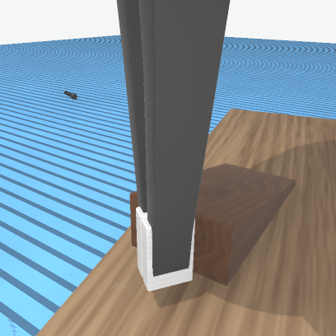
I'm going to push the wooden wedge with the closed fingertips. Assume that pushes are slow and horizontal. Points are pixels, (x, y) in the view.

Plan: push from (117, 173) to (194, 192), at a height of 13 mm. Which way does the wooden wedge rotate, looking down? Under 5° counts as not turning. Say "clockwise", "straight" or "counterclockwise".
straight
